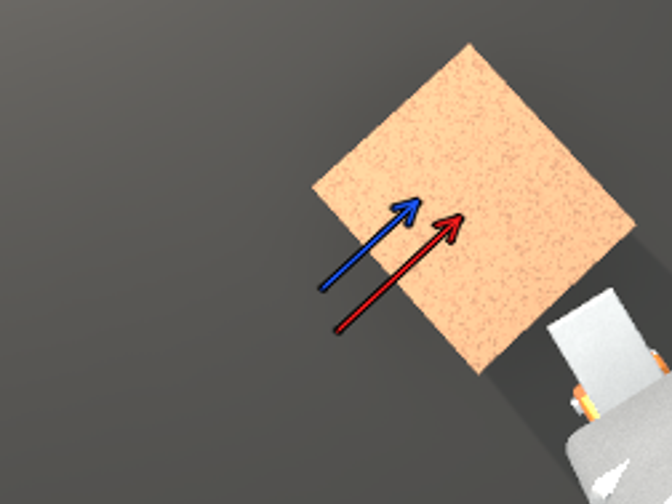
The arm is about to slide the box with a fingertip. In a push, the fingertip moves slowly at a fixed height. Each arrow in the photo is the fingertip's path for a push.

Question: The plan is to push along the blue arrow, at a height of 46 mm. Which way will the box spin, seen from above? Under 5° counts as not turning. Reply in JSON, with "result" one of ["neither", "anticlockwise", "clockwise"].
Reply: {"result": "clockwise"}
